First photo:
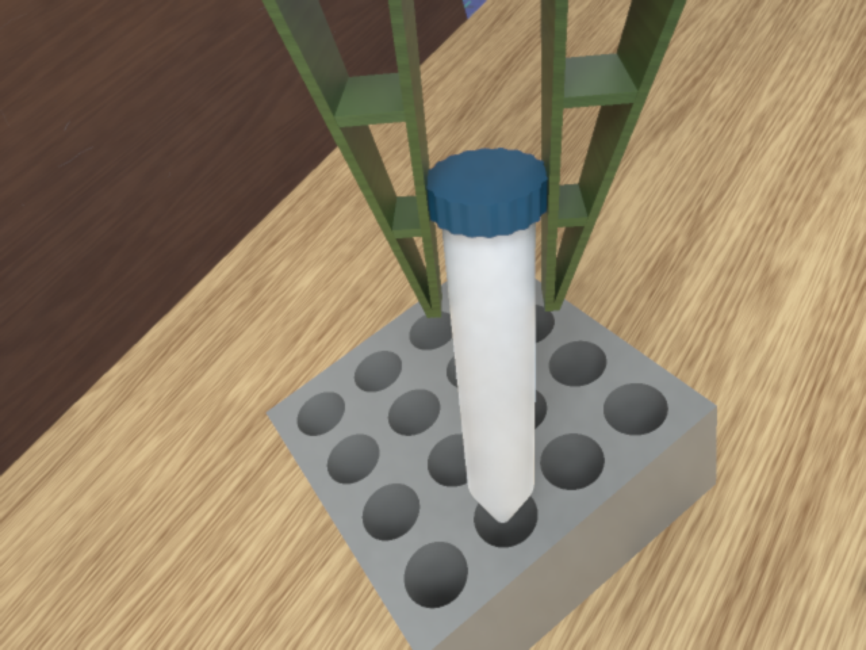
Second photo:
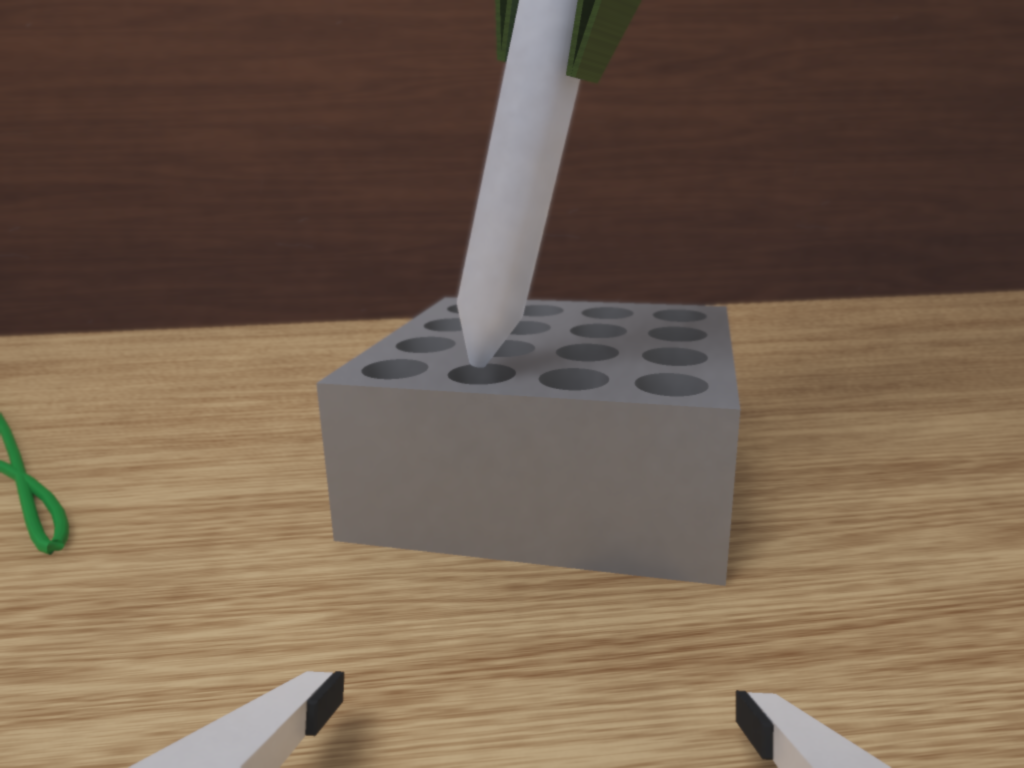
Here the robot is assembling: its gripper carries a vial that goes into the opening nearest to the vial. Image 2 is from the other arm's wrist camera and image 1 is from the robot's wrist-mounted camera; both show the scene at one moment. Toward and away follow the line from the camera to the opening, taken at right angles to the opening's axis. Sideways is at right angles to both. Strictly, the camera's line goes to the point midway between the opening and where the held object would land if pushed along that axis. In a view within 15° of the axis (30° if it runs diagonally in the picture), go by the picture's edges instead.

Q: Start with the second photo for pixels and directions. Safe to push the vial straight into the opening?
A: Not yet. Tilt the vial's top 14° left and 4° farther from the camera, pivoting on its bottom. Shift the vial 1.1 mm right and 0.6 mm farther from the camera. Then push it straight in.
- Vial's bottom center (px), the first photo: [502, 515]
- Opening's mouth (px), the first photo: [505, 516]
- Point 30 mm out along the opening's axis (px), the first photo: [479, 465]
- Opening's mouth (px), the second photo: [481, 373]
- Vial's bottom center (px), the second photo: [477, 364]
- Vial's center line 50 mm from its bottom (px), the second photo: [518, 183]
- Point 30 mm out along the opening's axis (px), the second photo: [478, 266]
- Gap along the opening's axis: 2.9 mm
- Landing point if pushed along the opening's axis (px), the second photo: [477, 374]
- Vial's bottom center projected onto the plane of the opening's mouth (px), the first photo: [504, 520]
